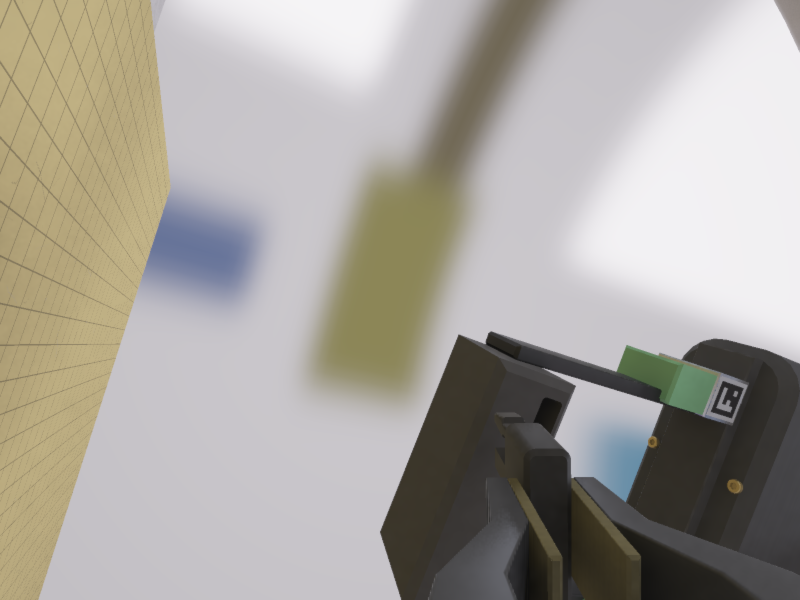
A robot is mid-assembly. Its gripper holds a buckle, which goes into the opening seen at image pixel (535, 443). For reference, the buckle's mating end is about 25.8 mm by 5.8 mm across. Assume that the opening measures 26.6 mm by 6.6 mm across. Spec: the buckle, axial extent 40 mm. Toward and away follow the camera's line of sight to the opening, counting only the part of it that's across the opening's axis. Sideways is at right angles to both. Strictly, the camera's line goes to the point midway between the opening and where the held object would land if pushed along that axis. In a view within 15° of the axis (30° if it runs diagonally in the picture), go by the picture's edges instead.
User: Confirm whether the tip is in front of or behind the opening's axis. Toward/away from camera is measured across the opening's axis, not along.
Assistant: In front
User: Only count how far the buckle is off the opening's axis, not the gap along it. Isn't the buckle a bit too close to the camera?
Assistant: Yes
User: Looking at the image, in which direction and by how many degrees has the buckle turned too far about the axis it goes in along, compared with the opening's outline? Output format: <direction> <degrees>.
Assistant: counterclockwise 22
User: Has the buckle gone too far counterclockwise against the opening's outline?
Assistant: Yes
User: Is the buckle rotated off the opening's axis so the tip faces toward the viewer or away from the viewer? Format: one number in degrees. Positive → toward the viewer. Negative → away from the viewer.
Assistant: -14
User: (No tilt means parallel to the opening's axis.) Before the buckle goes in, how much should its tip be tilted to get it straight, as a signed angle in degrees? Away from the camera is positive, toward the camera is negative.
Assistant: -14°
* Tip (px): (505, 456)
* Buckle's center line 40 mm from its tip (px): (548, 531)
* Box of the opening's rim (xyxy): [508, 396, 563, 489]
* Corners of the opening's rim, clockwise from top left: (543, 396), (563, 403), (527, 489), (508, 483)
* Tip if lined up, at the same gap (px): (546, 452)
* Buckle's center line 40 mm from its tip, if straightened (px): (598, 550)
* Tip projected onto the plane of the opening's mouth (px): (496, 446)
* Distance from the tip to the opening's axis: 12.0 mm
